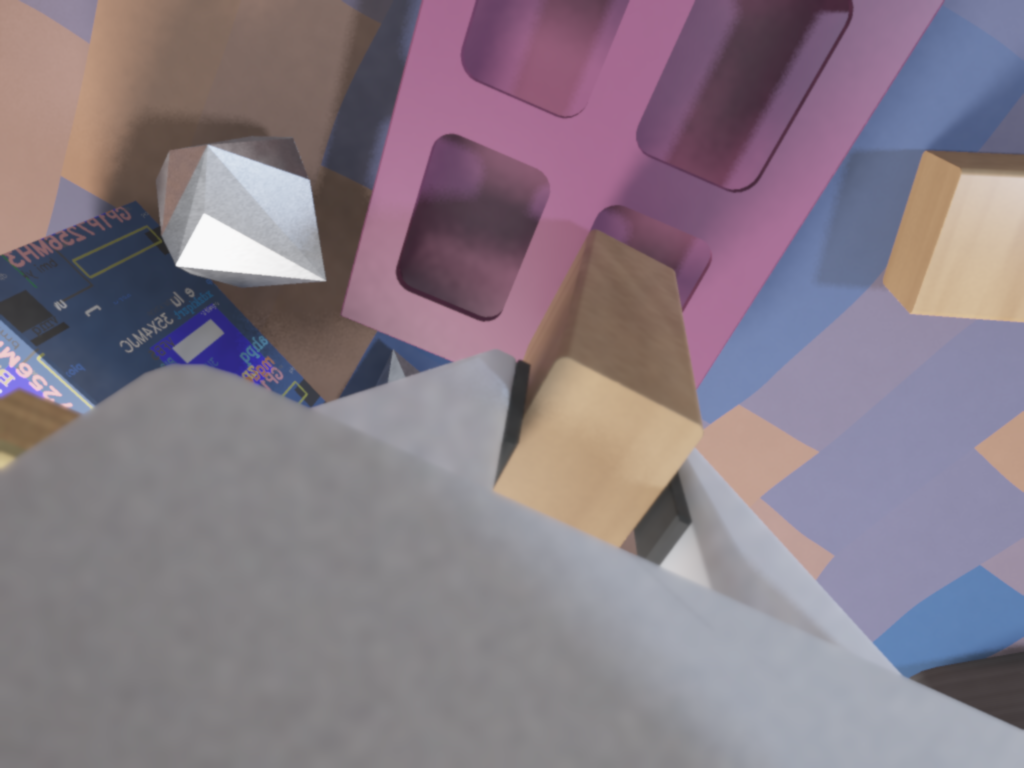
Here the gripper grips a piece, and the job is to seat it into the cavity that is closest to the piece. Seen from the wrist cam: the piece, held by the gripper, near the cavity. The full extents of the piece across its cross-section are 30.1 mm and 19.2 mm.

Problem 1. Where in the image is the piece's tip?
(598, 312)
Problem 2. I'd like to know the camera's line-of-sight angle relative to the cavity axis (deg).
22°
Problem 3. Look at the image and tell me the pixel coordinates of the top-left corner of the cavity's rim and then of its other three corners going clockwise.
(604, 197), (720, 247), (639, 387), (537, 345)
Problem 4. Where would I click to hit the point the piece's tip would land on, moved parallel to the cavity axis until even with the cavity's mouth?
(599, 298)
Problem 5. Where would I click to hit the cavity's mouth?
(623, 299)
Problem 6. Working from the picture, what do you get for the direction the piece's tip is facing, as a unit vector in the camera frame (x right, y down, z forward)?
[0.17, -0.44, 0.88]
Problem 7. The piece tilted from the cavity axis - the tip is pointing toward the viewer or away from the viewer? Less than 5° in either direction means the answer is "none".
none
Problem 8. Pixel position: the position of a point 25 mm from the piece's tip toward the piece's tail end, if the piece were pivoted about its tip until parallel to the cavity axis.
(592, 370)
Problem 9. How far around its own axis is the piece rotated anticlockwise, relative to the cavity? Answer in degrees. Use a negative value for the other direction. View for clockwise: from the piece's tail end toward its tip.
-4
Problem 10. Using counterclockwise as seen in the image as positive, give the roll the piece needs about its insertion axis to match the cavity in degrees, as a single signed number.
4
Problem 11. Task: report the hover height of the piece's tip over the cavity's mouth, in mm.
7.8 mm
